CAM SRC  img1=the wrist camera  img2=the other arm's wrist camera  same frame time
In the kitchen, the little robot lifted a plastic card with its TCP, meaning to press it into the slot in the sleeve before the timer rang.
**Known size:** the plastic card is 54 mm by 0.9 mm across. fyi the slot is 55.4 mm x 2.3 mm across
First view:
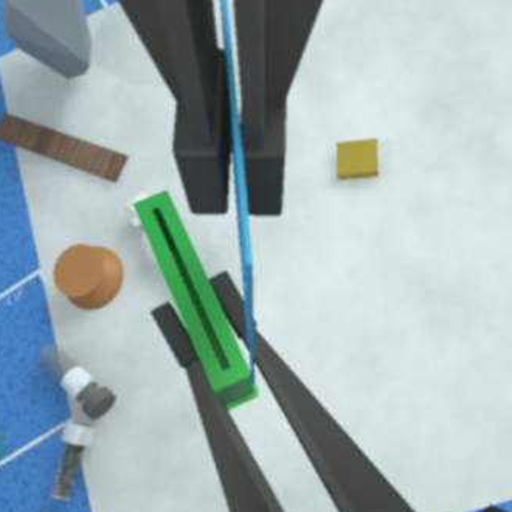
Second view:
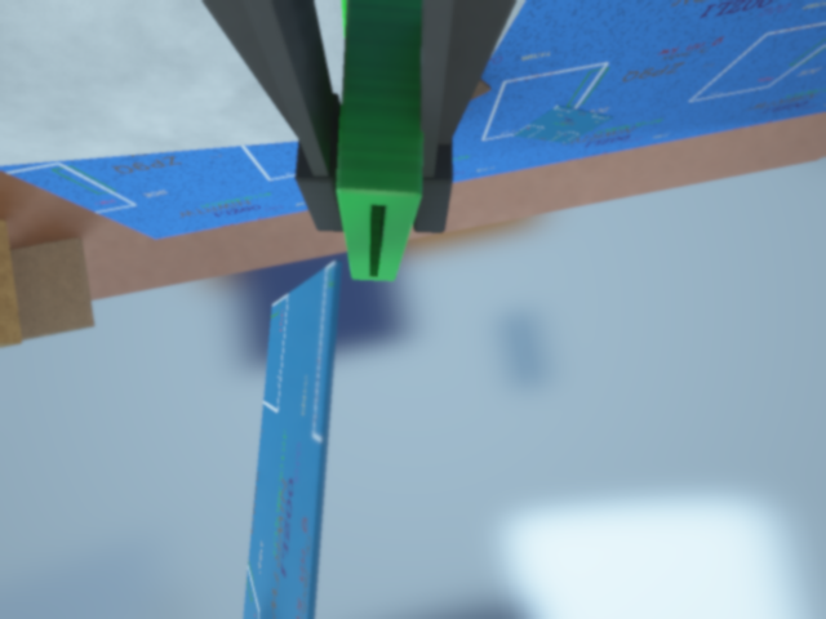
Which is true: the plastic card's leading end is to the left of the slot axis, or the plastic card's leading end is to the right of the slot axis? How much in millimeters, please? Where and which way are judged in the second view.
left, 14.3 mm
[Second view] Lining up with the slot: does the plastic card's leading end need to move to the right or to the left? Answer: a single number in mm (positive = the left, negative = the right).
-14.3
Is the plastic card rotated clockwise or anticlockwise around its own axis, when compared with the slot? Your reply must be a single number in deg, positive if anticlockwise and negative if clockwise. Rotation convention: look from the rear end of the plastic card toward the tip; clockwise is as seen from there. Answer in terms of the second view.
-19
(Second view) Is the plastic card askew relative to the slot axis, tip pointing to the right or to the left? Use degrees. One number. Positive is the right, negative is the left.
2
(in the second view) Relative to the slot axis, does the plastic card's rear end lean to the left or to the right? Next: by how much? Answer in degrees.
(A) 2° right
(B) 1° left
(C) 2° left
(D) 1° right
C
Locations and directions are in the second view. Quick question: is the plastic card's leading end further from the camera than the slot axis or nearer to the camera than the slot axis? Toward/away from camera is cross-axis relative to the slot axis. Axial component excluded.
nearer
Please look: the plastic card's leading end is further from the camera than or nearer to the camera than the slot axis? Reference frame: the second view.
nearer
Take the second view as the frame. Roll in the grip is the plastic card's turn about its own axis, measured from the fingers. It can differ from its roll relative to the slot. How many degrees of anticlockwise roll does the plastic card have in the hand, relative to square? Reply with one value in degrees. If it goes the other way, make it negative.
7
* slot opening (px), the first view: [189, 285]
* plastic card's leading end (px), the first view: [244, 287]
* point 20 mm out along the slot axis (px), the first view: [178, 260]
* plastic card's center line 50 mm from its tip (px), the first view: [239, 202]
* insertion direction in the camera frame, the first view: [0.01, 0.28, 0.96]
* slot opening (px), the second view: [375, 251]
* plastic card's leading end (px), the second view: [297, 288]
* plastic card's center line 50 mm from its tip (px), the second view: [270, 590]
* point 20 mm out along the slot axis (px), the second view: [371, 349]
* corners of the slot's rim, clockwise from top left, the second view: [370, 205], [386, 205], [378, 277], [369, 276]
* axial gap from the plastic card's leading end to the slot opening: 10.1 mm
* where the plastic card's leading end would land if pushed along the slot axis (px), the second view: [300, 233]
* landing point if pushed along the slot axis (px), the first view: [246, 298]
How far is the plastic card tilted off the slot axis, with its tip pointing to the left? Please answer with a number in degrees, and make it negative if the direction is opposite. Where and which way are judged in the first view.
2
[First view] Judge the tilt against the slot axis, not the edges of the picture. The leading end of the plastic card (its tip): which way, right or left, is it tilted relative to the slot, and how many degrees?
Left, 2°
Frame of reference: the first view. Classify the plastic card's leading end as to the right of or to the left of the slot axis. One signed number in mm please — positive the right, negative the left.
14.9
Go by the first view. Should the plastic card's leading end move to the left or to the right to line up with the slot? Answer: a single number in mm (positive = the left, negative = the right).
14.9
